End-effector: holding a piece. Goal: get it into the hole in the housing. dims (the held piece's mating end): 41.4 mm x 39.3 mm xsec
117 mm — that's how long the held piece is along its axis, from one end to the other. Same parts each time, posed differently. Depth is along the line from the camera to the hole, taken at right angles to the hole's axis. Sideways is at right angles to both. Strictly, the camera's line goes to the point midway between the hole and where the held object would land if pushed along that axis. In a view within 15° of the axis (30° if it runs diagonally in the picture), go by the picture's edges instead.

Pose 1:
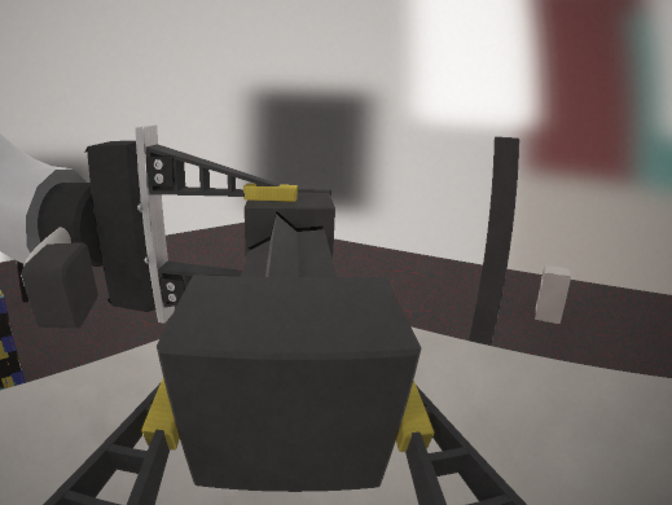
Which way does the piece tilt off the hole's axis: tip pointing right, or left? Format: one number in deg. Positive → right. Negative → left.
0.0
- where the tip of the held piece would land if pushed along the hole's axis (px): (289, 248)
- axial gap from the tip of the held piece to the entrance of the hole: 5 mm

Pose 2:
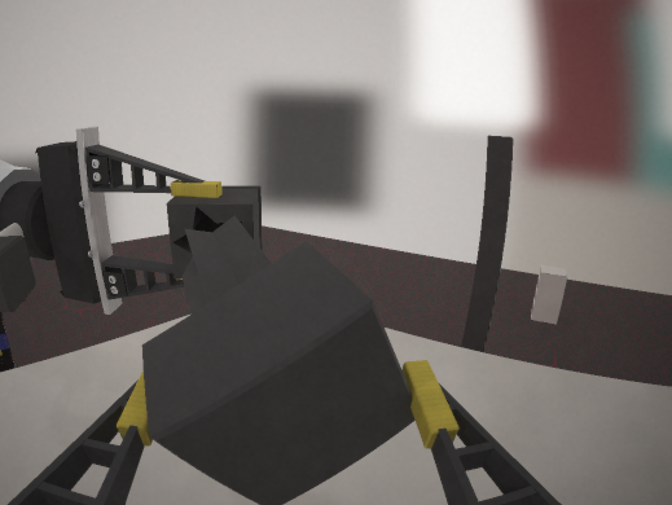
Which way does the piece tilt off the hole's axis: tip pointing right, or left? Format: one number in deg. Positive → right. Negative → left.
-19.1
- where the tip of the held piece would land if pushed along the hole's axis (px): (222, 243)
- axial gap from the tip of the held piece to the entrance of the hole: 13 mm

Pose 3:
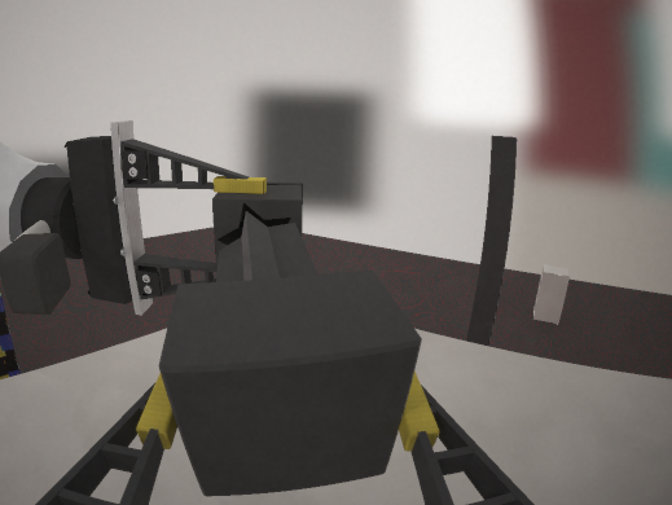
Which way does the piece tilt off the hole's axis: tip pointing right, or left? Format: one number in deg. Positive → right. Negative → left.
-8.3
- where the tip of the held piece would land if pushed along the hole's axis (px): (262, 242)
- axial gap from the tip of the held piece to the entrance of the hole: 8 mm

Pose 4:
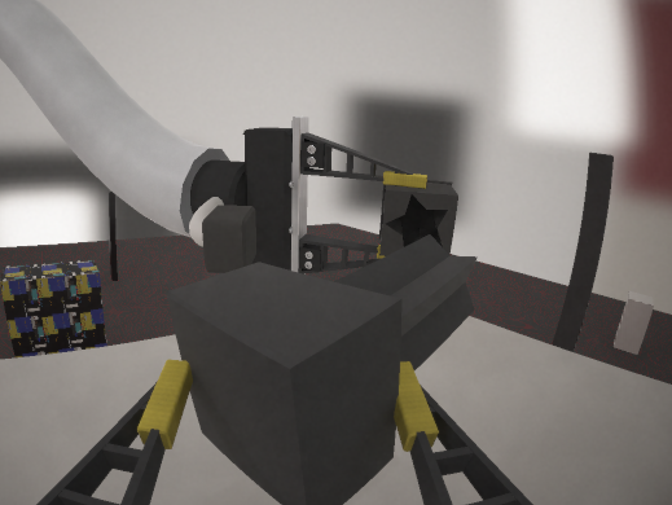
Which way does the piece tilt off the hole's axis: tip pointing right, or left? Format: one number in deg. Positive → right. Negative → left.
30.3
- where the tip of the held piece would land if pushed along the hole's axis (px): (429, 231)
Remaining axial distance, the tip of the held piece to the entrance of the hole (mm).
Can't tell exactly at this size: probably 51 to 76 mm. A closer look would help.

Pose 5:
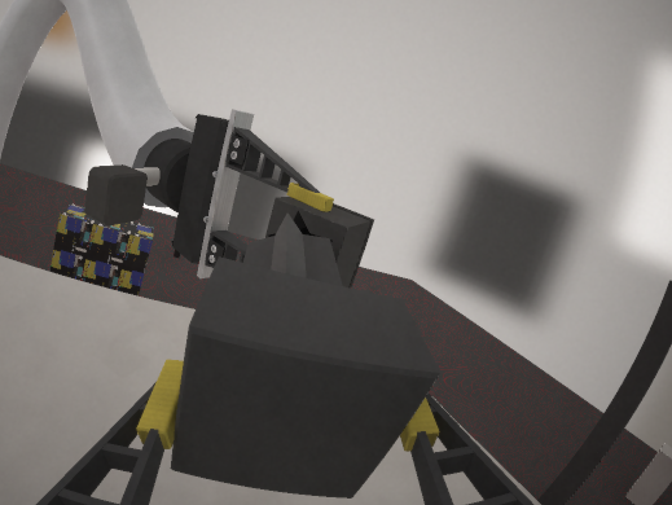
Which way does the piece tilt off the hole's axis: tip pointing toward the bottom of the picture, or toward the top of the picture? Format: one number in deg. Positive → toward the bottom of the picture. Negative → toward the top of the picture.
-22.1
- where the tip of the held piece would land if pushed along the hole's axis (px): (302, 248)
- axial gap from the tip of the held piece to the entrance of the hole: 13 mm
